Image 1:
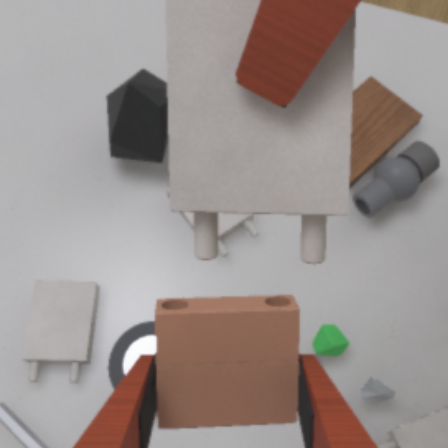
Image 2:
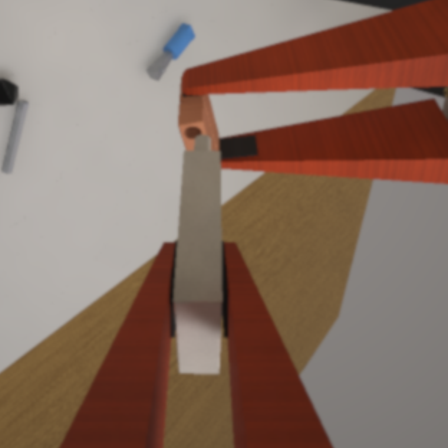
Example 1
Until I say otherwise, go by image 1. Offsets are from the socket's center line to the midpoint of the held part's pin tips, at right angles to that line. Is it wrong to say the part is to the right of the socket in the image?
No
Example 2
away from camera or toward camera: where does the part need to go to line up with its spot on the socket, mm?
away from camera, 2.3 mm
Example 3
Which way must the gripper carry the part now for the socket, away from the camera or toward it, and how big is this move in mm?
Away from the camera, 2.3 mm.
